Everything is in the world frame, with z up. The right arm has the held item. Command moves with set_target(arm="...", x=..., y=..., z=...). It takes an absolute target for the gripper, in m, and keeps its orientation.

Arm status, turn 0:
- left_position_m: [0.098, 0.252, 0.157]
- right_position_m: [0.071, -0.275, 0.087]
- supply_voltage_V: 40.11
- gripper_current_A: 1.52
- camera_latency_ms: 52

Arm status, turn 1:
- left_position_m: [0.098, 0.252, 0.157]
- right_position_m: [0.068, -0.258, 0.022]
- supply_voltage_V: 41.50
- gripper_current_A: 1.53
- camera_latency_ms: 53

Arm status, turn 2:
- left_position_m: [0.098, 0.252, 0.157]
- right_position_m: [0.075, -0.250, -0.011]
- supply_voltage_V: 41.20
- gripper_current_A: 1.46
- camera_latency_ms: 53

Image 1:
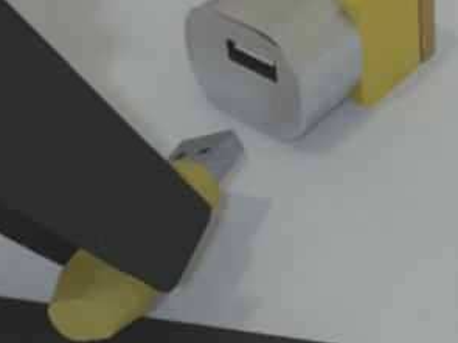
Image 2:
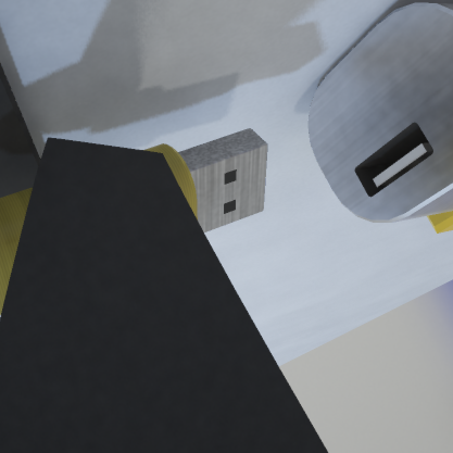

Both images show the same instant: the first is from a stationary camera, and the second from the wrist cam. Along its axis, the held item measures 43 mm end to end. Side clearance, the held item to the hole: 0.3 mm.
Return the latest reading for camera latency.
53 ms
